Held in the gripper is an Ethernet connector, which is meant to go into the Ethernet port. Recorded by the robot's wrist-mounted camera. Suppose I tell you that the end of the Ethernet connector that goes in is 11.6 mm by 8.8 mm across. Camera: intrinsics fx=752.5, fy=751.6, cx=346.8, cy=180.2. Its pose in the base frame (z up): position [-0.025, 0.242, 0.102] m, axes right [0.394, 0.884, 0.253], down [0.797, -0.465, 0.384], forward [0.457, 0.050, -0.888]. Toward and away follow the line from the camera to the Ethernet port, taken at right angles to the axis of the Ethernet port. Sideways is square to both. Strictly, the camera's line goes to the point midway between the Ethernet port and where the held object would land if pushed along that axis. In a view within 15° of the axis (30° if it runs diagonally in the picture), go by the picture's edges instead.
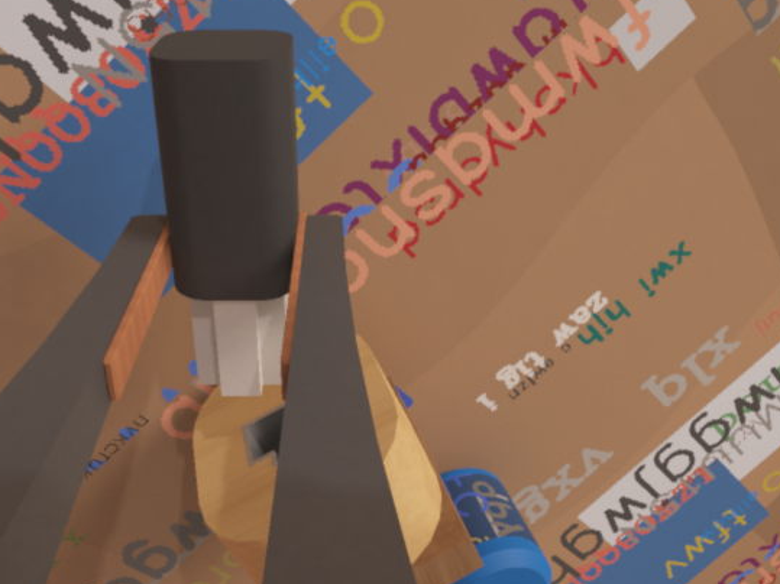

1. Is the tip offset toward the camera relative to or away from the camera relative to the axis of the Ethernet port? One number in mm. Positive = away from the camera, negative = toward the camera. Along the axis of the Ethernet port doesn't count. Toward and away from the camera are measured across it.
-2
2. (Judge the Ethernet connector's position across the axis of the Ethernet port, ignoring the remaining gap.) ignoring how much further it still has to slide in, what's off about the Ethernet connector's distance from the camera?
it's too close
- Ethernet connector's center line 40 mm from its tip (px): (226, 82)
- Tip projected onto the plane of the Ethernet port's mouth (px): (288, 432)
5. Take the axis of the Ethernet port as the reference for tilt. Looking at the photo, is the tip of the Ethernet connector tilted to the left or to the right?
To the left.
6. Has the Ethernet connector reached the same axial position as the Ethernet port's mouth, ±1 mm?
No
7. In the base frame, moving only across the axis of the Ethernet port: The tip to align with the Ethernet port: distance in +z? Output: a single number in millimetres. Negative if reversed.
-2
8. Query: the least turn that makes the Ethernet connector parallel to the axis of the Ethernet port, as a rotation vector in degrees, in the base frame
[0, -2, 24]
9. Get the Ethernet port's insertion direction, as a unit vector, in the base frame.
[1.00, 0.00, 0.00]
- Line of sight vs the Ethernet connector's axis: 51°
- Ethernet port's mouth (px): (286, 423)
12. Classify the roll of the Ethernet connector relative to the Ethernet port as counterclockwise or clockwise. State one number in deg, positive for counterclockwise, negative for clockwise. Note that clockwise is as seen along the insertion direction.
-15
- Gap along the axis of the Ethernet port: 13 mm
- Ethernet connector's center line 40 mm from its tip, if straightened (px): (80, 120)
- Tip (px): (246, 369)
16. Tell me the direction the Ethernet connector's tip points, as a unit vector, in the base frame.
[0.92, -0.40, -0.03]
